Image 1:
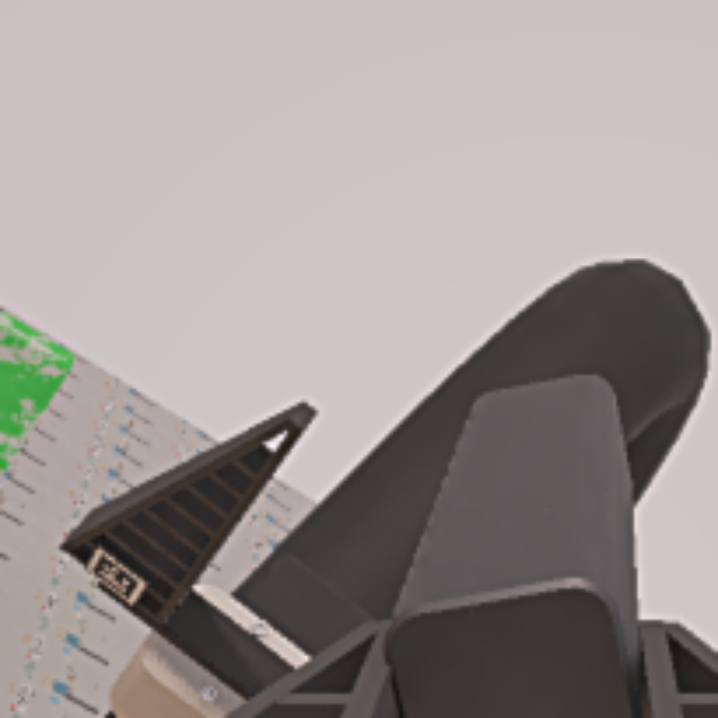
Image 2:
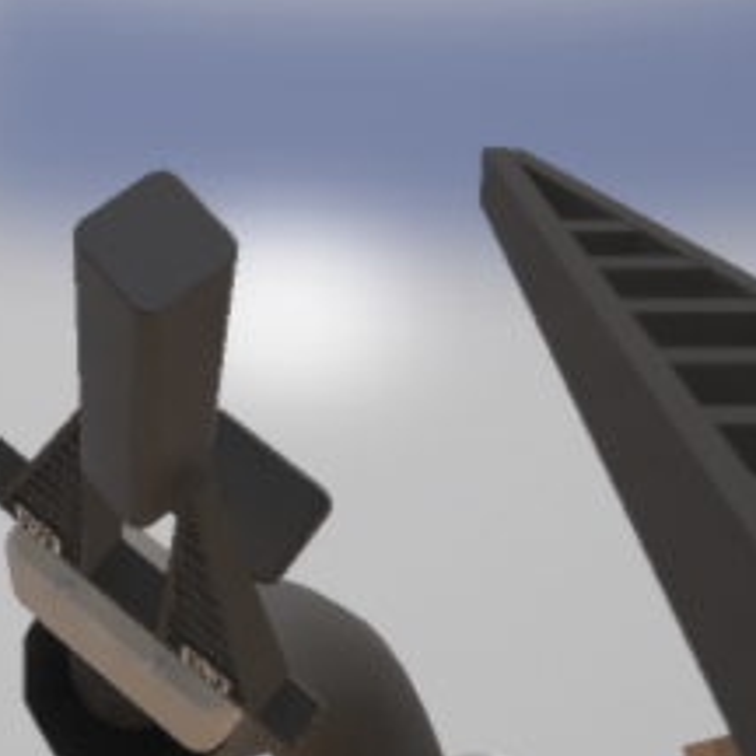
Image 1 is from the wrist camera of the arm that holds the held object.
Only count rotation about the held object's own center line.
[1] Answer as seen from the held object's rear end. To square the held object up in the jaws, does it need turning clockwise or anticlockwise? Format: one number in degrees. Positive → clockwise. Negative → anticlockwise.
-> 11.1
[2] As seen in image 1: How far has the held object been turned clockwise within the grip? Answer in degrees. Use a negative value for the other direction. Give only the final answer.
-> -11.1
